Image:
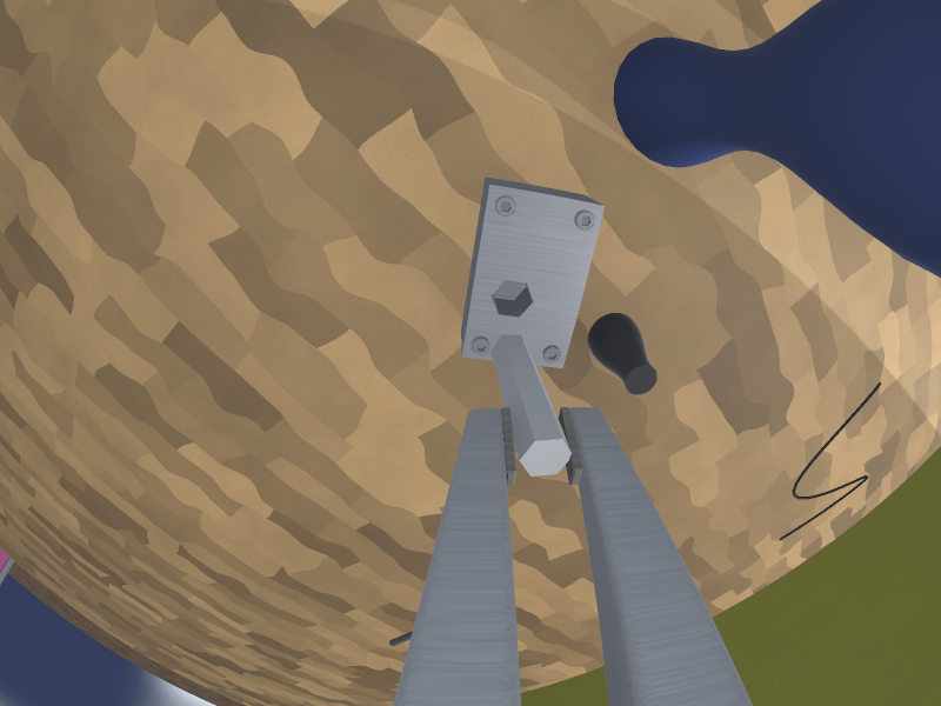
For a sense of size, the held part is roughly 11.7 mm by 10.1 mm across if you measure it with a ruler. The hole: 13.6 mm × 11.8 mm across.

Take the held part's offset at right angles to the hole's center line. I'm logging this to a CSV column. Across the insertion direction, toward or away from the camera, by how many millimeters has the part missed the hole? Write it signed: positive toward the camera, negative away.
-10.1

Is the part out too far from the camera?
Yes

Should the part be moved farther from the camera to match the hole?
No

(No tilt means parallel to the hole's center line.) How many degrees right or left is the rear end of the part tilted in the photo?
3° right.

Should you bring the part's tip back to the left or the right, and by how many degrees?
The right, 3°

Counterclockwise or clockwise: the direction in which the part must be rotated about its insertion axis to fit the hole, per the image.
clockwise

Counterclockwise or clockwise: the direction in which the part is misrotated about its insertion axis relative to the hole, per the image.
counterclockwise

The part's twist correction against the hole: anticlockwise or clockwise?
The twist correction is clockwise.

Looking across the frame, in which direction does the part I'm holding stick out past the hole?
To the left.
